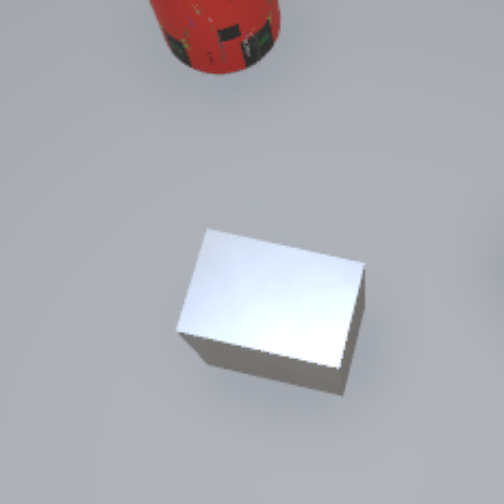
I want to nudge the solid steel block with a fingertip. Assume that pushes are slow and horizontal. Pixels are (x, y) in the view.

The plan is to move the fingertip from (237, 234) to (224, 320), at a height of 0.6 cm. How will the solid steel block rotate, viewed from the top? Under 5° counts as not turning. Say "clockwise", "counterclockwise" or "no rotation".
counterclockwise

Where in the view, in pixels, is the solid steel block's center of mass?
(280, 318)
